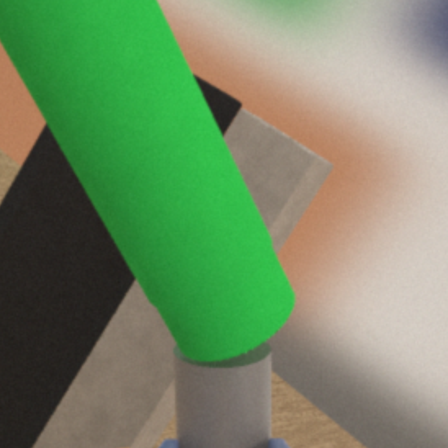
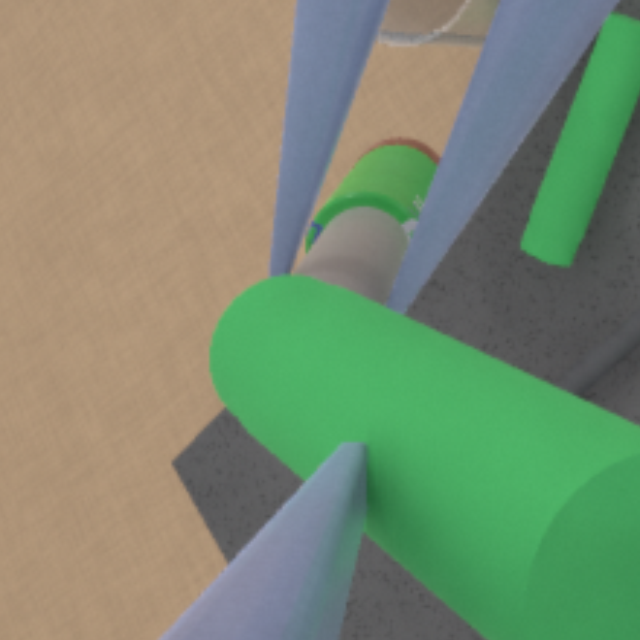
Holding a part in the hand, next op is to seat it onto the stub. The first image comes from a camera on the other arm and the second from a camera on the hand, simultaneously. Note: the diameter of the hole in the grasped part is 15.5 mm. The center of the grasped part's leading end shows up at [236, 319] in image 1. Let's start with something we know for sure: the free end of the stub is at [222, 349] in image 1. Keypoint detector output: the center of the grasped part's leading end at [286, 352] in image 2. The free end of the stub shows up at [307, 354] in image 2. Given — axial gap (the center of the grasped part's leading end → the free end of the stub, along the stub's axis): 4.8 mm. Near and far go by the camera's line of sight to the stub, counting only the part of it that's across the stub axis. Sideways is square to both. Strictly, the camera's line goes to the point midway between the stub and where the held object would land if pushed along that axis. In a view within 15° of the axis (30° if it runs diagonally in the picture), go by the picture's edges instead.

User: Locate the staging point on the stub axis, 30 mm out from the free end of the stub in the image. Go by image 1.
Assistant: [218, 145]
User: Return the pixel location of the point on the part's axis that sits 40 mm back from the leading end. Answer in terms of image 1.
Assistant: [107, 74]
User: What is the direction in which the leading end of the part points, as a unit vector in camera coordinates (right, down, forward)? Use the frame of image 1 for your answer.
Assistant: [0.43, 0.80, 0.41]
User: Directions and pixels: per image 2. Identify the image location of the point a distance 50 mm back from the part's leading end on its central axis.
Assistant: [455, 462]
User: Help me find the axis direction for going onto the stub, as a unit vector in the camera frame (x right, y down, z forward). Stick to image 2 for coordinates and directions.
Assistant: [0.01, -0.14, 0.99]
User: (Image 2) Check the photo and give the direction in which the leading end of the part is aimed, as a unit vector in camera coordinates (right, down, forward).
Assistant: [-0.43, -0.07, 0.90]
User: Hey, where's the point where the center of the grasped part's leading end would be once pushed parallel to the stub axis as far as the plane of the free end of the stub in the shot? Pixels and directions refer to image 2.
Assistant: [293, 341]
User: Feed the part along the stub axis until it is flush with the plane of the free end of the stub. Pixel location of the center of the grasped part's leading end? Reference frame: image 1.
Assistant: [236, 350]
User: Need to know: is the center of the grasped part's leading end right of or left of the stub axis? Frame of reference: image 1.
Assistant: right
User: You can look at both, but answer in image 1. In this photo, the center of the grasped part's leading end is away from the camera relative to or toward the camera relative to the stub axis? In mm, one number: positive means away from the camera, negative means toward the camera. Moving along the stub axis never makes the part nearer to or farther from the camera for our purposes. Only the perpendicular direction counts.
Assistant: -1
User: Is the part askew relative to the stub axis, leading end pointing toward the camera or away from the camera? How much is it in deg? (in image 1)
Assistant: away, 13°
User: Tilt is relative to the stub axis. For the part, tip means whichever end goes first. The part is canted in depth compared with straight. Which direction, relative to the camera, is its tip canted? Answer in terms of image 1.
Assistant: Away from the camera
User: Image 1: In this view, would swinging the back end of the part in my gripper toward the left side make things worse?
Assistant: Yes
